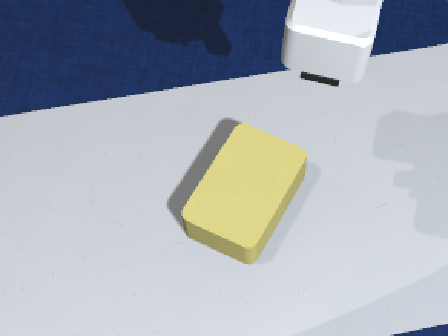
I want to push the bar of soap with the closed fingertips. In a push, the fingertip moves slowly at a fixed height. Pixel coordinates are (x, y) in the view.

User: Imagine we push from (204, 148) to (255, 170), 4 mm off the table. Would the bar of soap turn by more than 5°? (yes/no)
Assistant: yes

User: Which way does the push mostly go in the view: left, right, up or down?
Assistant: right
